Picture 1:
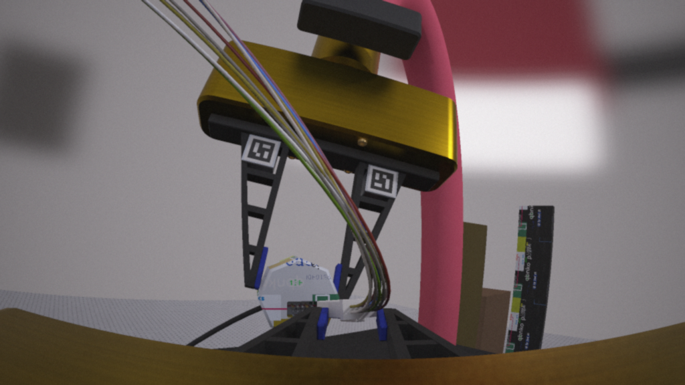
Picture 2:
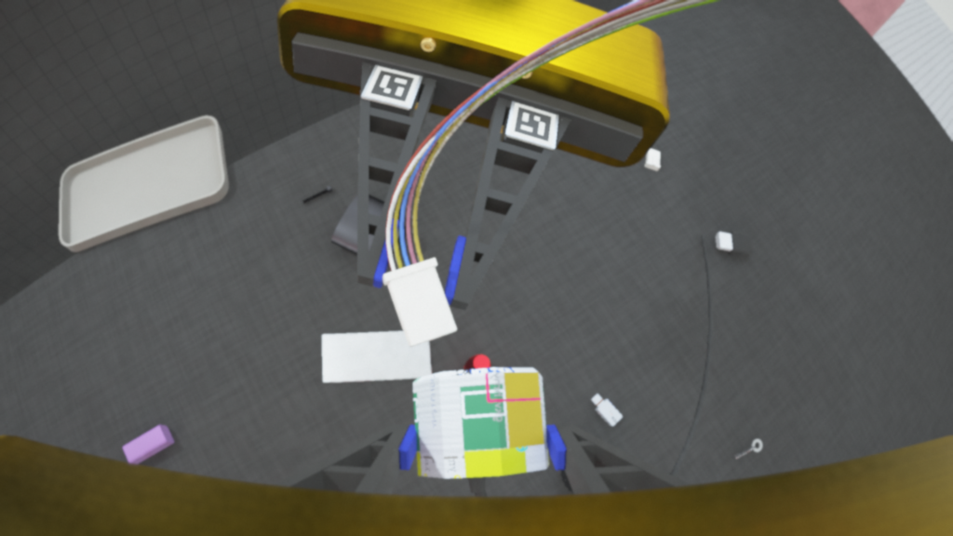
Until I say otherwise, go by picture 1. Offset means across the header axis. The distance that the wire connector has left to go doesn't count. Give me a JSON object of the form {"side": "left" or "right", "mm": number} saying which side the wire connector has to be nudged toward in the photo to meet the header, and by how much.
{"side": "left", "mm": 9.9}

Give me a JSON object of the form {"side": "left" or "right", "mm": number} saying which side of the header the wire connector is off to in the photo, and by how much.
{"side": "right", "mm": 9.9}

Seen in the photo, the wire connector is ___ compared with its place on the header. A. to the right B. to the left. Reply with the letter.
A

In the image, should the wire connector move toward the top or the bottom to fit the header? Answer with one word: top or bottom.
bottom

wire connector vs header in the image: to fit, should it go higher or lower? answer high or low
low

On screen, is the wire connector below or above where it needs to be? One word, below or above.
above

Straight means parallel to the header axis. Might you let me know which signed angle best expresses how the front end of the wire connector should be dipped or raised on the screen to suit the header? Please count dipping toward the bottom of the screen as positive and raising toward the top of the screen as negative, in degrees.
-8°

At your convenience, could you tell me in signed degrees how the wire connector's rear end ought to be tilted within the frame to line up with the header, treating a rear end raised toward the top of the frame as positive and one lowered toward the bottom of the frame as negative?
-8°

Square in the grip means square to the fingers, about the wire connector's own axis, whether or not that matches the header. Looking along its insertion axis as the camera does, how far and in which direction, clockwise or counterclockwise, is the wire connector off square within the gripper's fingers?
It's 5° counterclockwise off square in the fingers.

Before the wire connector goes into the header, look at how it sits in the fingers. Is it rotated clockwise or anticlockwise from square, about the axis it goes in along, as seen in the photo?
It's rotated anticlockwise from square.

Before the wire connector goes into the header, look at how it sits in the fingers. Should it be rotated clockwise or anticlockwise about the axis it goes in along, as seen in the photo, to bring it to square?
It should be rotated clockwise.

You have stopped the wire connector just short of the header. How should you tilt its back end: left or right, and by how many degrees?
Left, 18°

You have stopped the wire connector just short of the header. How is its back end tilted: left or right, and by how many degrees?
Right, 18°
